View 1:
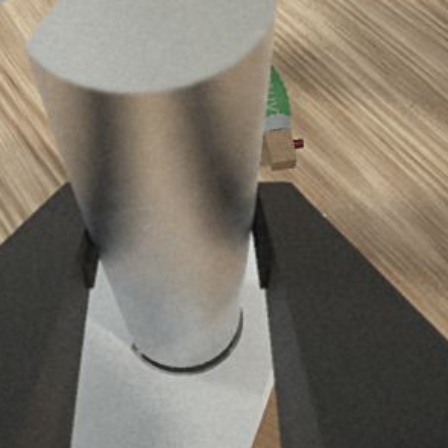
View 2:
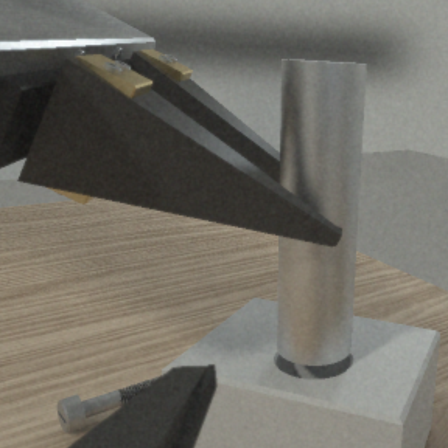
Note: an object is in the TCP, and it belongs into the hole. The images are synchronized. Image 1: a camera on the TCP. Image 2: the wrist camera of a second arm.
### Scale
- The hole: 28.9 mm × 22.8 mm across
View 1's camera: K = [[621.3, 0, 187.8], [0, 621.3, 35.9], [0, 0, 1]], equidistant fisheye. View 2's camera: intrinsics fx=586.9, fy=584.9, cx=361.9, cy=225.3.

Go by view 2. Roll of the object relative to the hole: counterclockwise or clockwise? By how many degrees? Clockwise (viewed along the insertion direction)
0°

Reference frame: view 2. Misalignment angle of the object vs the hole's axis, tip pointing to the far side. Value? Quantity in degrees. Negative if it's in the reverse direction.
0
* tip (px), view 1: (181, 313)
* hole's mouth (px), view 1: (182, 318)
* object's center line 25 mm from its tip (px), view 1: (177, 277)
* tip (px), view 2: (314, 346)
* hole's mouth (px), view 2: (313, 358)
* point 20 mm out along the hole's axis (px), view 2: (315, 311)
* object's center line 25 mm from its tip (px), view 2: (316, 287)
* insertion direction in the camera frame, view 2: [-0.06, 0.96, 0.28]
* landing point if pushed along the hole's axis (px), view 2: (313, 358)
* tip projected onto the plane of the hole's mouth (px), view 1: (182, 318)

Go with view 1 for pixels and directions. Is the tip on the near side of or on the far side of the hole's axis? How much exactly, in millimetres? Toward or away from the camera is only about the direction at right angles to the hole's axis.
0.0 mm
